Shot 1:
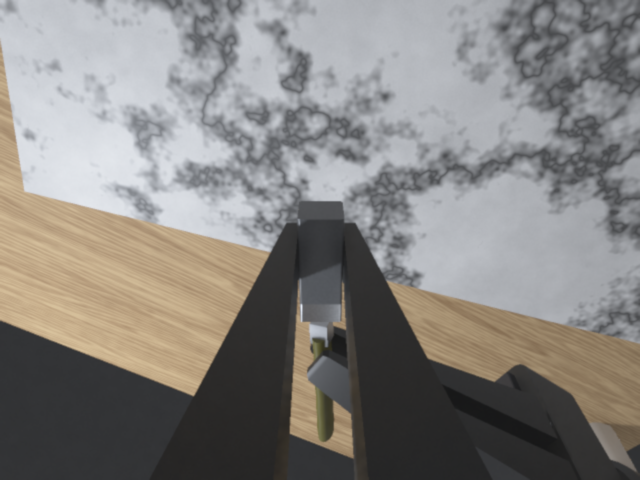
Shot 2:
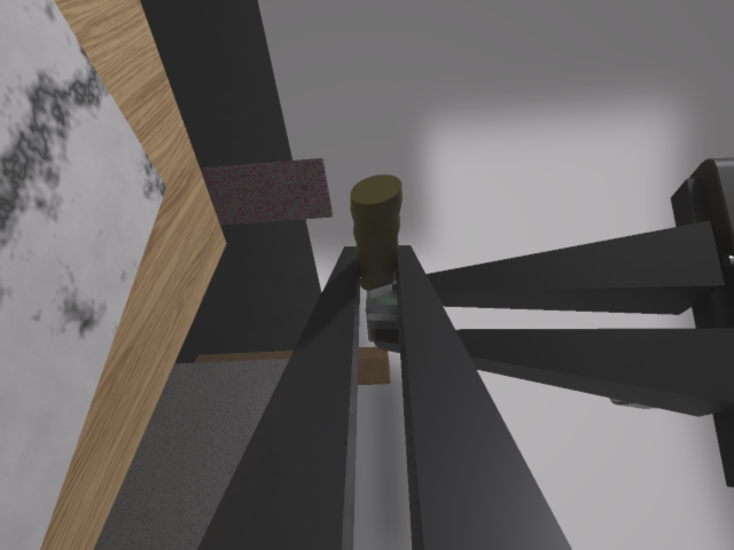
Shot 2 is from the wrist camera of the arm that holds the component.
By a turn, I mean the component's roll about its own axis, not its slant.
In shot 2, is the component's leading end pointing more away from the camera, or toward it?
Away

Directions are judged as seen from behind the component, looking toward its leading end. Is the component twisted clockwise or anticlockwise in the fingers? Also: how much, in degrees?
17 degrees anticlockwise

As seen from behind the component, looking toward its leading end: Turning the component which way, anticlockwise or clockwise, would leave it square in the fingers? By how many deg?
17 degrees clockwise

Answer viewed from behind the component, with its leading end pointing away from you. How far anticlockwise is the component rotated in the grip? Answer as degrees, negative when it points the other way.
17

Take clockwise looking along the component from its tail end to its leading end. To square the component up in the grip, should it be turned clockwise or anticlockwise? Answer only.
Clockwise
